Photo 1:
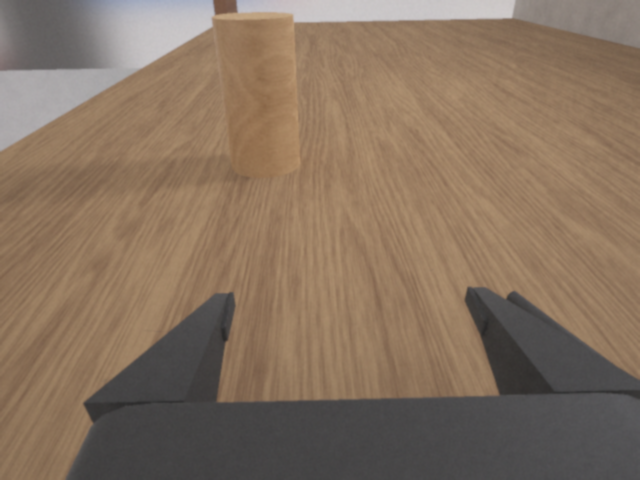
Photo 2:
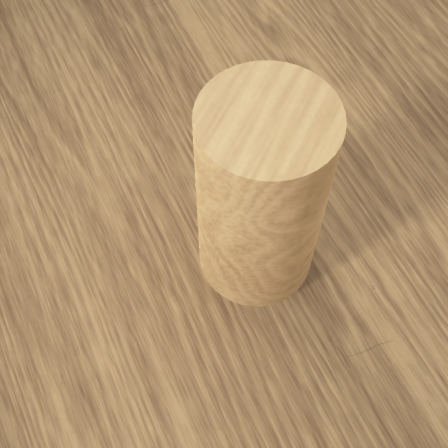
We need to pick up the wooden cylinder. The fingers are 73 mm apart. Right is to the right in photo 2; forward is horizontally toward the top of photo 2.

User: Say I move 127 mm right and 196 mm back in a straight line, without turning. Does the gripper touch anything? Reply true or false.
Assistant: true
